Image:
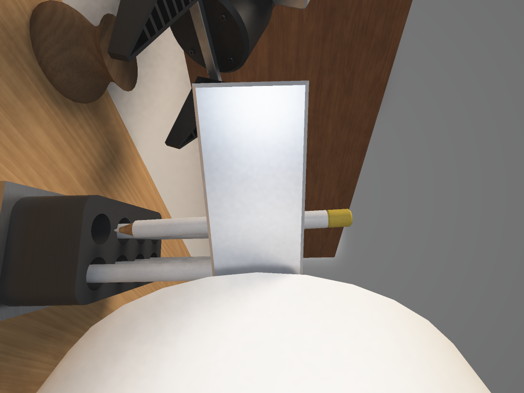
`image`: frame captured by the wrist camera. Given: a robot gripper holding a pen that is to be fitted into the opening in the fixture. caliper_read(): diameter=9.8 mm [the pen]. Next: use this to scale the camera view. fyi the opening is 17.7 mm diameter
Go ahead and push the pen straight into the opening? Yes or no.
Yes. It's lined up and straight, so push it straight in.
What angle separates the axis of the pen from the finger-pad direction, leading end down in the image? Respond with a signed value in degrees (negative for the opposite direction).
+2
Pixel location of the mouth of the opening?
(101, 229)
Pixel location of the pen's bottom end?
(114, 230)
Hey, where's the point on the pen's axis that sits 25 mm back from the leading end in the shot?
(158, 227)
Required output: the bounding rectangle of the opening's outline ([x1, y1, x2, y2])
[91, 213, 110, 244]
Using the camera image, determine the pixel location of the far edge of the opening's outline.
(110, 228)
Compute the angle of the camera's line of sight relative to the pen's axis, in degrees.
59
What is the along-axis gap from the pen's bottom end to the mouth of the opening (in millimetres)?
8.3
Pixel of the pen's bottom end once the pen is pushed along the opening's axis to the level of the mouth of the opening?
(100, 230)
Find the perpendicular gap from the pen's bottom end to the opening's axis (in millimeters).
1.4
